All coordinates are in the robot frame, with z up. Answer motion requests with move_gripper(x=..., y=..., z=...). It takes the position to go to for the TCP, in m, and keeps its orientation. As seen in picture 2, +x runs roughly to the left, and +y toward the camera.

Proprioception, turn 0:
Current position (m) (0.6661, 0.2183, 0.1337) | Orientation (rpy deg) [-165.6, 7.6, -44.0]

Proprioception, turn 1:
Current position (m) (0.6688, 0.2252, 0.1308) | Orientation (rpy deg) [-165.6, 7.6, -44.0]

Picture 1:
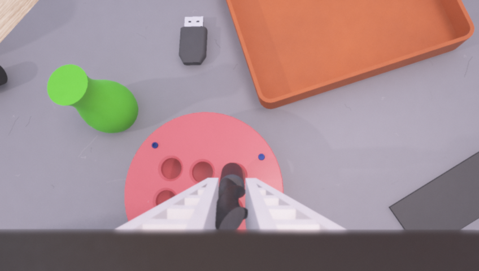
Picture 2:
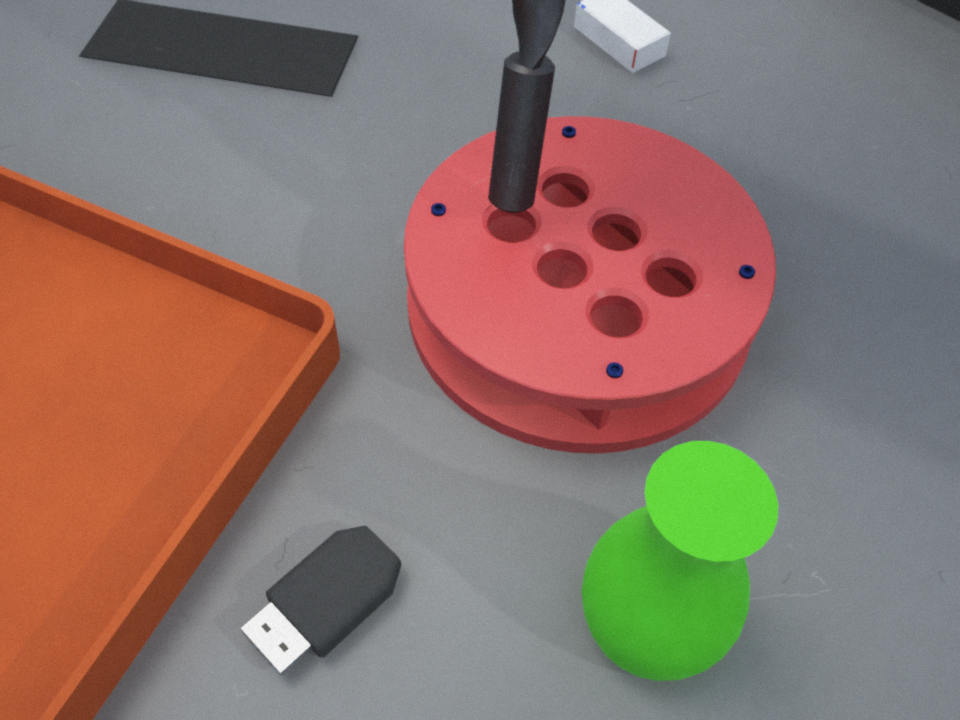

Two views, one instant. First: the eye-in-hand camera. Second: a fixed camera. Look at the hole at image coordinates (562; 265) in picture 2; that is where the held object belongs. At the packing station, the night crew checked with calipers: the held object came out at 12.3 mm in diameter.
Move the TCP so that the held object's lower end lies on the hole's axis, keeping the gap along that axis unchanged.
move_gripper(x=0.6553, y=0.2396, z=0.1308)
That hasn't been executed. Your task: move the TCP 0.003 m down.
move_gripper(x=0.6688, y=0.2252, z=0.1278)
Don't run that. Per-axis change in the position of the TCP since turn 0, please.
(0.0027, 0.0069, -0.0029)
